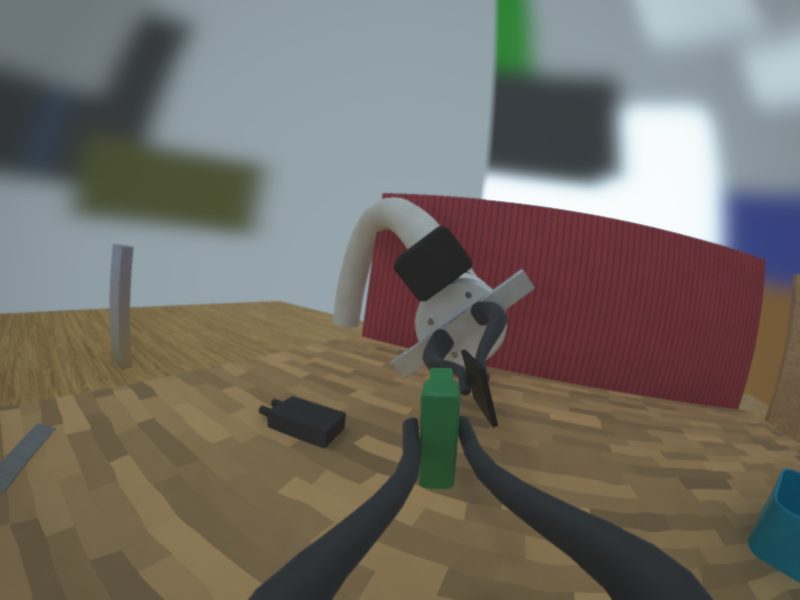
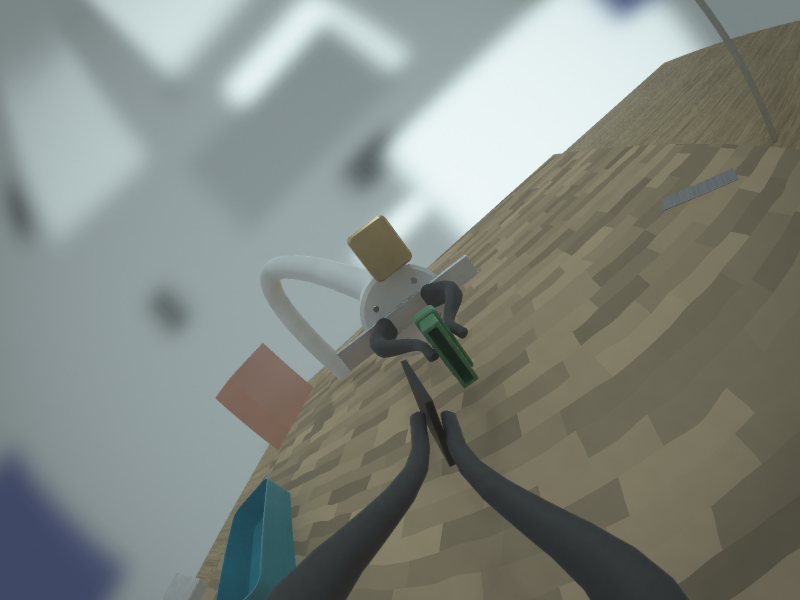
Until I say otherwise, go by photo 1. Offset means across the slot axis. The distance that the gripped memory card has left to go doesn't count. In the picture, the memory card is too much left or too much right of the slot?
Too much right
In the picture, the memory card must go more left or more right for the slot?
More left
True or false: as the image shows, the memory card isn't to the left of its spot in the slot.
True
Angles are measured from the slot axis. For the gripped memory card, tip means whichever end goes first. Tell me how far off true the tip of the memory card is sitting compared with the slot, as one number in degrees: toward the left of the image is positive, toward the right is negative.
-9°
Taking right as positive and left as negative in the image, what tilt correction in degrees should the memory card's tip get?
-9°
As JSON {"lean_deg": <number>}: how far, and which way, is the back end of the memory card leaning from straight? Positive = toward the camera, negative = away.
{"lean_deg": -3}
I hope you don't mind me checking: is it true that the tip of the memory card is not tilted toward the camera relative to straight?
No
